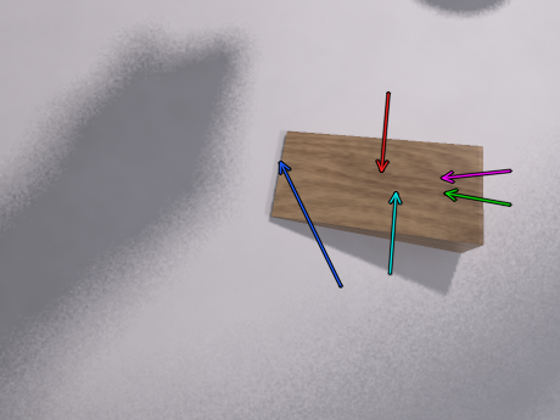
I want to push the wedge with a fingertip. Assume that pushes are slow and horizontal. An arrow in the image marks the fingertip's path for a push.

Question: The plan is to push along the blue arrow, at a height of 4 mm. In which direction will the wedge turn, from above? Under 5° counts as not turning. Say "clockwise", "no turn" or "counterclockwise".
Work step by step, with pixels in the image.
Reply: The push goes from (340, 286) to (280, 162).
In the image, it goes mostly up.
The center of mass is at (397, 189).
The push's line passes left of the center of mass.
Pushing up, left of the center of mass, turns it clockwise.
Answer: clockwise
